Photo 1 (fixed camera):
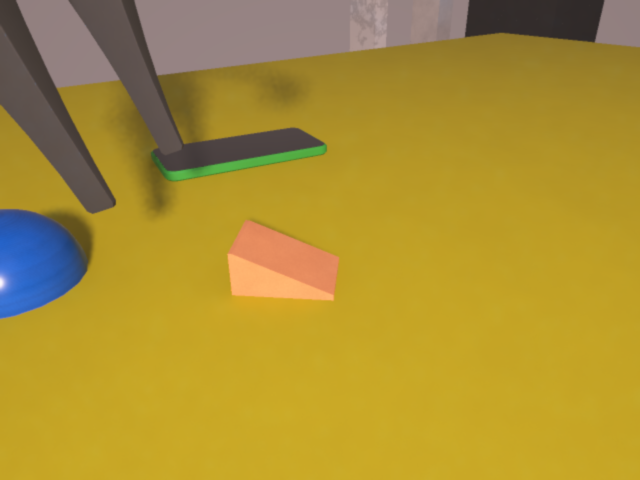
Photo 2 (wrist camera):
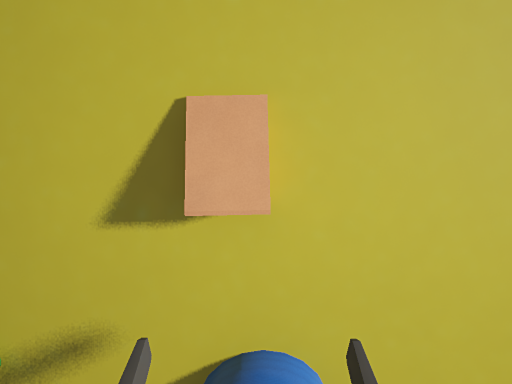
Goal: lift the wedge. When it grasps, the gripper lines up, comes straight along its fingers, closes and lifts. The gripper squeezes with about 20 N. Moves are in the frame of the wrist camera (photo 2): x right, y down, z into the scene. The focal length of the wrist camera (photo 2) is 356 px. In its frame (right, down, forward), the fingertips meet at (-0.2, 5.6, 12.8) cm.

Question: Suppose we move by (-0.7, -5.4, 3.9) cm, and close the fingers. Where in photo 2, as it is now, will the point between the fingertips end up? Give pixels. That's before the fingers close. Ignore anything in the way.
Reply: (236, 194)

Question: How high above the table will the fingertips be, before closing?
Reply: 0.9 cm

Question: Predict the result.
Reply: It's held firmly, and lifts cleanly.
